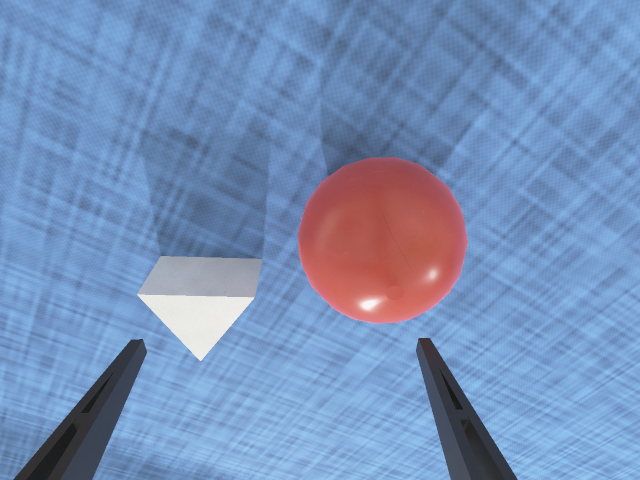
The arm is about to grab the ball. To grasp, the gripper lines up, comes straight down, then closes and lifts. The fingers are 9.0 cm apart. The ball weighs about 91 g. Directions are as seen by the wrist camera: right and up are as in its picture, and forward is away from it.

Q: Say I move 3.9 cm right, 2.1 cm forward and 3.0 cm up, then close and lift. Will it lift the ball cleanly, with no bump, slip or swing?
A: Yes
